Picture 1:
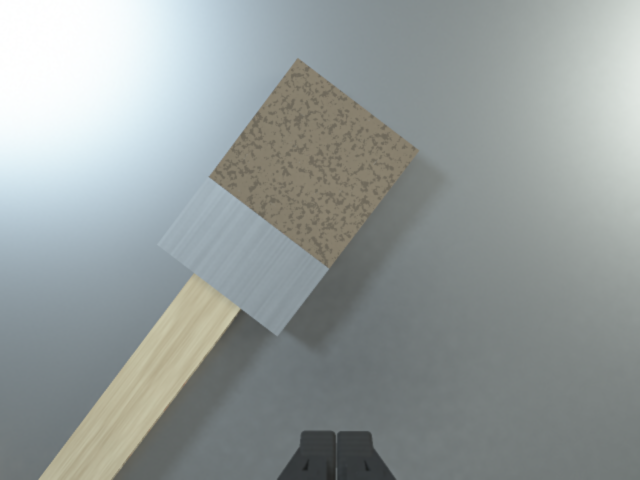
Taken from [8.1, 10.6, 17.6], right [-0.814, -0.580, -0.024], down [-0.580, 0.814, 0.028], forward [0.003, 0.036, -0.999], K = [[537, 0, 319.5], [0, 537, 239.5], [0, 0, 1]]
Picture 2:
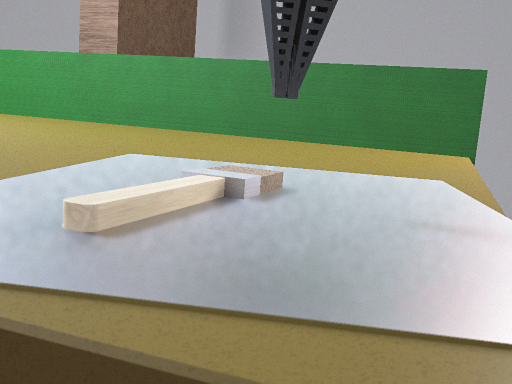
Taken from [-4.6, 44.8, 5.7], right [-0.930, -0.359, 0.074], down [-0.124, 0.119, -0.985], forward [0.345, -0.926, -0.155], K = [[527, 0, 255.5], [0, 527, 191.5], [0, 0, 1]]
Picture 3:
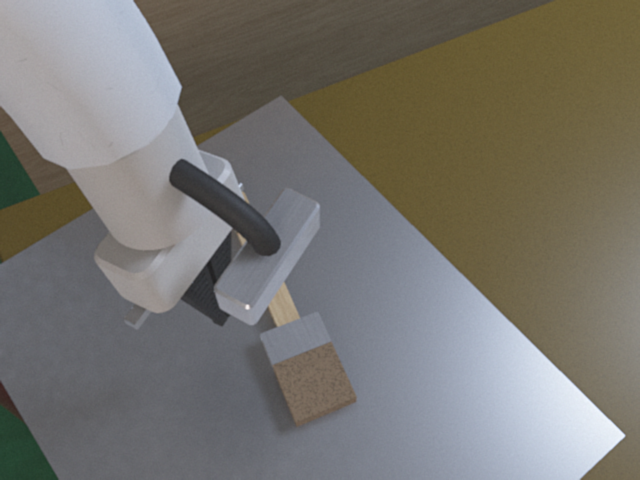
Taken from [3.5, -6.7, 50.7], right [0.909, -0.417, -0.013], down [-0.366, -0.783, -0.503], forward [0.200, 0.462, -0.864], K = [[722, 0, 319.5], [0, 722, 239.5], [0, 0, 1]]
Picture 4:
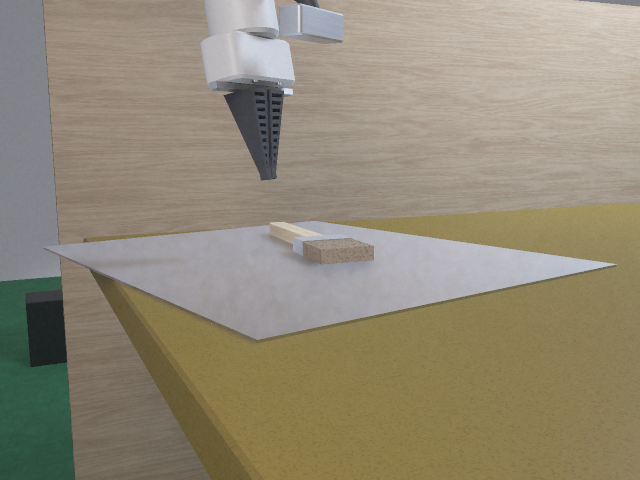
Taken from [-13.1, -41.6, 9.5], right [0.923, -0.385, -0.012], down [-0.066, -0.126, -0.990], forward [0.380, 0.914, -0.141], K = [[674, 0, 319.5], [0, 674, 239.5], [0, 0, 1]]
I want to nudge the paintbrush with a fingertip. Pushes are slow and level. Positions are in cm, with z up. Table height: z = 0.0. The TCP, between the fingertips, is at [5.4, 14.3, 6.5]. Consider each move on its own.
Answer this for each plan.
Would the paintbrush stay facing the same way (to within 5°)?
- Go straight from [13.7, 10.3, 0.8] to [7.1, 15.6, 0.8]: No
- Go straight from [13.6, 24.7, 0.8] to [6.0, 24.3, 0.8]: No
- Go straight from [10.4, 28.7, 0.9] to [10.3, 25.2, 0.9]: Yes
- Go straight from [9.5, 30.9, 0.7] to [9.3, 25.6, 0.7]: Yes
